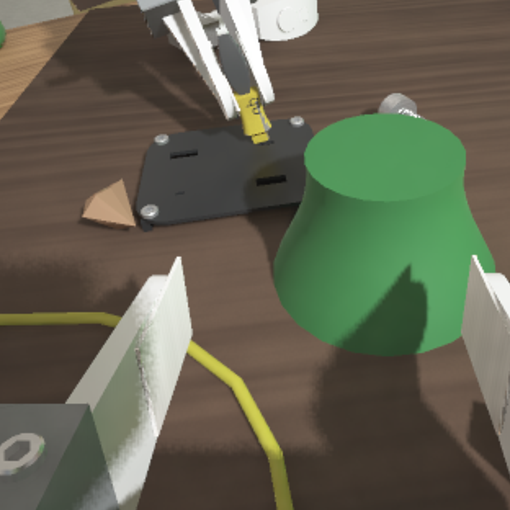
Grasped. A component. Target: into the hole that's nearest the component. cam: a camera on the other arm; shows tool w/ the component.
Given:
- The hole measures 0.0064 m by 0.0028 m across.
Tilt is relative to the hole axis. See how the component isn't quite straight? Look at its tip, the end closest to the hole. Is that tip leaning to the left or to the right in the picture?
Right

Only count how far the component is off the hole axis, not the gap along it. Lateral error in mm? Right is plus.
-1.5 mm

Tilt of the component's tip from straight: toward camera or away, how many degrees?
Away, 9°

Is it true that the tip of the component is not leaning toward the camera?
Yes

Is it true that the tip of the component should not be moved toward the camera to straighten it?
No
